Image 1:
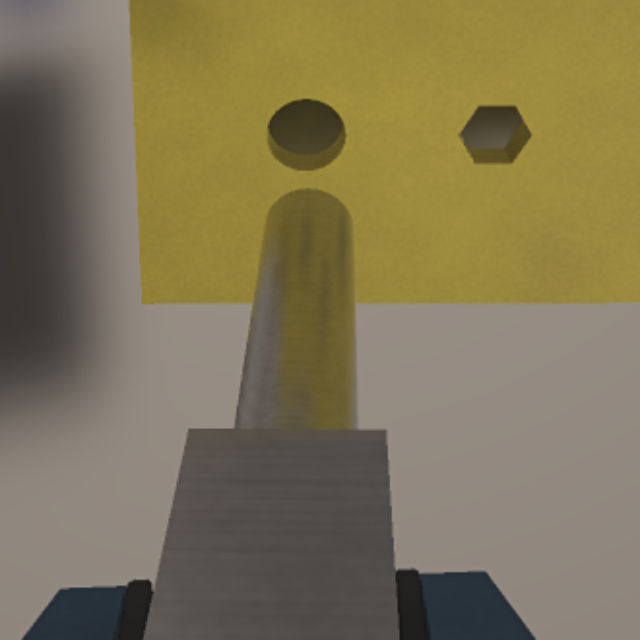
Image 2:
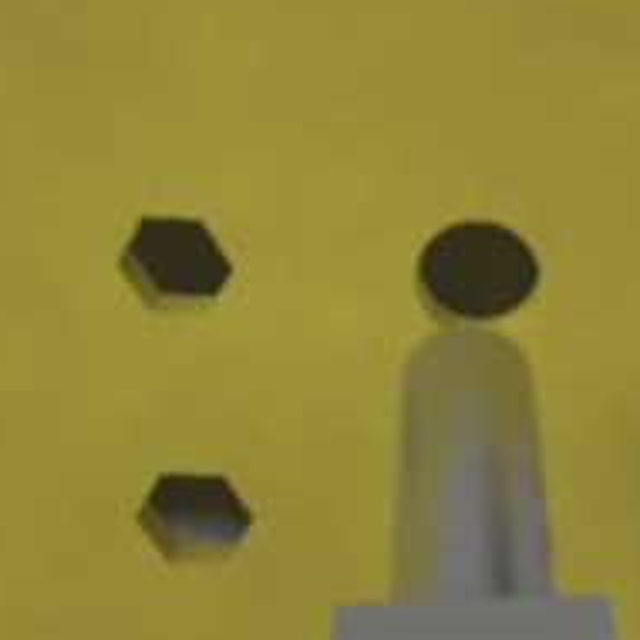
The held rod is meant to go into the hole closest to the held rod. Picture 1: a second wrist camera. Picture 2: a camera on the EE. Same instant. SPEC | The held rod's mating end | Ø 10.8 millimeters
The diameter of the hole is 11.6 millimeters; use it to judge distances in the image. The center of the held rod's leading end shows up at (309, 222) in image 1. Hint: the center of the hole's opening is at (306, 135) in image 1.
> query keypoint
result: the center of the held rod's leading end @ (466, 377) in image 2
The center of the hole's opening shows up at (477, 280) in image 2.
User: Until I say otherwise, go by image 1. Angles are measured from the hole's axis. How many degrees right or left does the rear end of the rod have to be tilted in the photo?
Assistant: 3.4° right.

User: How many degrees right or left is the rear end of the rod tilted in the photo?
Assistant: 3.4° left.

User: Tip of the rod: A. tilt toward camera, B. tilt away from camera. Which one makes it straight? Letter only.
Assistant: A

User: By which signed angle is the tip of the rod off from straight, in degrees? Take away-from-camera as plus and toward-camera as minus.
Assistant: +2.7°

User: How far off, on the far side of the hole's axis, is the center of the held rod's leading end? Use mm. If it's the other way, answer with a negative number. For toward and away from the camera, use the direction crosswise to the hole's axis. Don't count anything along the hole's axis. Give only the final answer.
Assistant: 0.0
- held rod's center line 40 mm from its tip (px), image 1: (291, 509)
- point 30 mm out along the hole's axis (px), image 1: (311, 269)
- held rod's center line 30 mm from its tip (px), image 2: (473, 598)
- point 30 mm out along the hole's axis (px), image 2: (460, 429)
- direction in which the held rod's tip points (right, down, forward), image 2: [-0.06, -0.55, 0.83]
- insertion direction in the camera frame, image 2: [0.00, -0.51, 0.86]
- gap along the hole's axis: 21.0 mm
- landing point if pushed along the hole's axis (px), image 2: (478, 280)
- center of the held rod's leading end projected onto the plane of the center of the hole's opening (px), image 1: (305, 135)
